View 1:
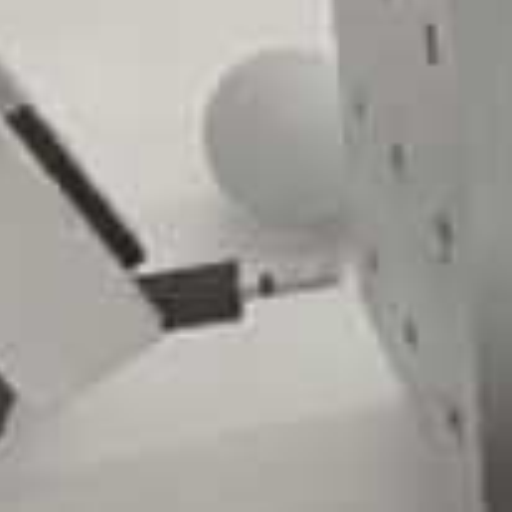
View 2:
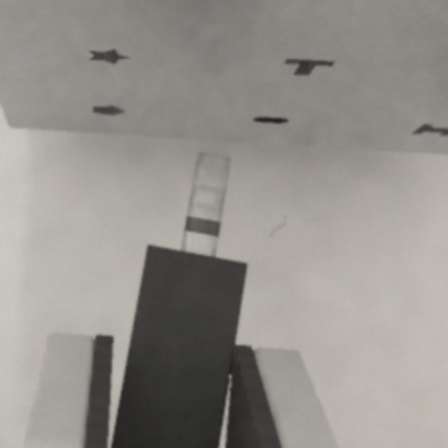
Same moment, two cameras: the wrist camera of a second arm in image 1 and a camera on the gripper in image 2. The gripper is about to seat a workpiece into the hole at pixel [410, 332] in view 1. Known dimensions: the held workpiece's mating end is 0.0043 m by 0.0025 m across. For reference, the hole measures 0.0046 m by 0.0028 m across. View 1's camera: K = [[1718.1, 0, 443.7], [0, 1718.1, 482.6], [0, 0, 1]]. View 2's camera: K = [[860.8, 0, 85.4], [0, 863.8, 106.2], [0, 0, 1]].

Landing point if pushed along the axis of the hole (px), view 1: (393, 264)
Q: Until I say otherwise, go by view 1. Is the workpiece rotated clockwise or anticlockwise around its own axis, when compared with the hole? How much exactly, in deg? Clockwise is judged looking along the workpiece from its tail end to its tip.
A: Can't tell exactly from this view: probably between 4.0 degrees anticlockwise and 33.0 degrees anticlockwise. I'd look again from closer, or from another side.
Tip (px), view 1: (340, 273)
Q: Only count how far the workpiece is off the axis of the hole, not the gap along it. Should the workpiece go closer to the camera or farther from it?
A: Closer
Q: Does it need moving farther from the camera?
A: No.
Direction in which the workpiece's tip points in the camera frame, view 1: [0.99, -0.16, 0.03]
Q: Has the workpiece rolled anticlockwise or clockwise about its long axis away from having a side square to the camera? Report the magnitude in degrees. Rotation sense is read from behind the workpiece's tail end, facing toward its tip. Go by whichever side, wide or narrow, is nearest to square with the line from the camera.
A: Hard to tell from this view: somewhere between 42.0 degrees clockwise and 23.0 degrees anticlockwise. A closer look or another angle would help.
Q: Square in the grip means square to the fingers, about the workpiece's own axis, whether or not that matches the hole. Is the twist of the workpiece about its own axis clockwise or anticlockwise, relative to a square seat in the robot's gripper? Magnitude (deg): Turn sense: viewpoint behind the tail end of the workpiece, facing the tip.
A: Hard to tell from this view: somewhere between 5.0 degrees anticlockwise and 34.0 degrees anticlockwise. A closer look or another angle would help.
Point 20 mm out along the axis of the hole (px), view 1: (248, 360)
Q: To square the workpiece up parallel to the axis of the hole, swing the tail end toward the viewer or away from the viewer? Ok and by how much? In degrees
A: 8.2 degrees toward
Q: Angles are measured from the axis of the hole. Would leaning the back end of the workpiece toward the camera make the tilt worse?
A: No
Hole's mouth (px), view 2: (270, 120)
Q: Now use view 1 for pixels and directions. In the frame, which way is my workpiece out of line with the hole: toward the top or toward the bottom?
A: top
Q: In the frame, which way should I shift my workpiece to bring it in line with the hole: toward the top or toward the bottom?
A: bottom
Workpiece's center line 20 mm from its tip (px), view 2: (187, 317)
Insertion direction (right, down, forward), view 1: [0.97, -0.18, 0.17]
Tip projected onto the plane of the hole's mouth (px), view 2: (215, 104)
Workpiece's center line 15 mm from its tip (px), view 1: (219, 292)
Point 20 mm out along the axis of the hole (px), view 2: (269, 272)
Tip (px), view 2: (214, 156)
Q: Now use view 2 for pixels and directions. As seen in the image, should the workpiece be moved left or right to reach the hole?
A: Right
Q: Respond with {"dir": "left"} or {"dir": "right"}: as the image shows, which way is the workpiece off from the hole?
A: {"dir": "left"}
